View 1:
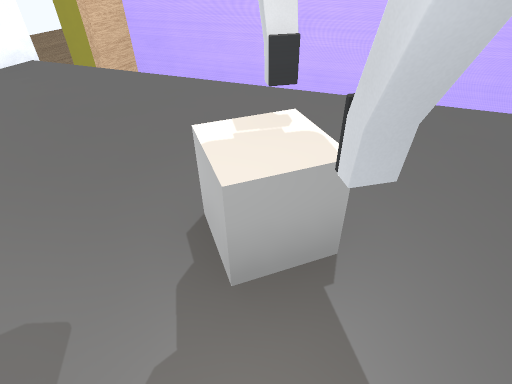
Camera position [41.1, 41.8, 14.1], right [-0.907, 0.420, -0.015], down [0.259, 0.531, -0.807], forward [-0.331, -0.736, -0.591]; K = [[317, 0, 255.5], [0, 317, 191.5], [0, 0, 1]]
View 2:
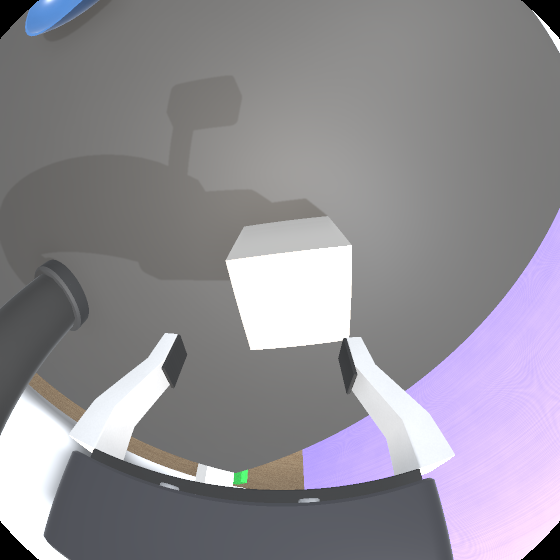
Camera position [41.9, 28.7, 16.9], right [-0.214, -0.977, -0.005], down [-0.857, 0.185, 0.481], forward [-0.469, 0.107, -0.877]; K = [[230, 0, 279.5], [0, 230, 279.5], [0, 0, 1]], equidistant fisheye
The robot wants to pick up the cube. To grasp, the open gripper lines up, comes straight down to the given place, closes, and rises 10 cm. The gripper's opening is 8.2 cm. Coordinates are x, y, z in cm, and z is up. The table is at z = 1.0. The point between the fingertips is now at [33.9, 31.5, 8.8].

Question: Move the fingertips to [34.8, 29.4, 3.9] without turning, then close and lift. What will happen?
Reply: It's held firmly, and lifts cleanly.

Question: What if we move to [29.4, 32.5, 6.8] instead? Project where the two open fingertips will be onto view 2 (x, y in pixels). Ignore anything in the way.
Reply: [209, 370] and [324, 372]

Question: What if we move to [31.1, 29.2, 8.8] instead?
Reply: [240, 374] and [379, 370]

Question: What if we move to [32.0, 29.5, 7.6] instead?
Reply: [234, 349] and [369, 348]

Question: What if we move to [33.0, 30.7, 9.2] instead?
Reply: [201, 360] and [357, 361]
